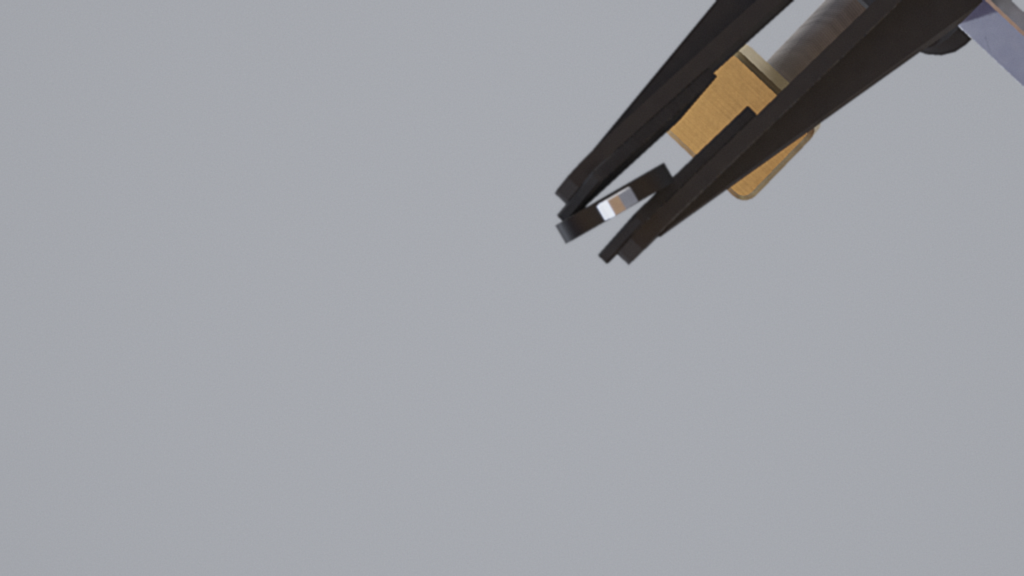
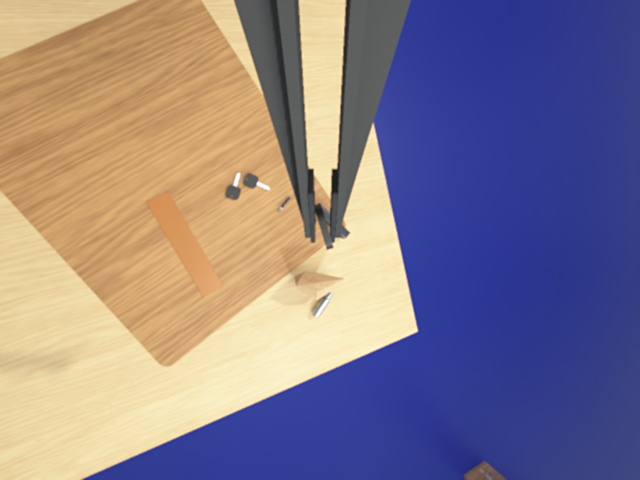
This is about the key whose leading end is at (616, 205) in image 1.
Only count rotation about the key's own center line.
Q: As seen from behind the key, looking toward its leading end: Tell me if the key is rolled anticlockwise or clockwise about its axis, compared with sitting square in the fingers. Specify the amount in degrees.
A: anticlockwise, 16 degrees

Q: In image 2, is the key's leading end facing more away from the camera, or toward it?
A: away

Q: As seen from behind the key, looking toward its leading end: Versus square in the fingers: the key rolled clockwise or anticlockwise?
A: anticlockwise

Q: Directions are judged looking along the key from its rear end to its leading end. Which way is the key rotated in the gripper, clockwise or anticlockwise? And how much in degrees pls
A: anticlockwise, 16 degrees
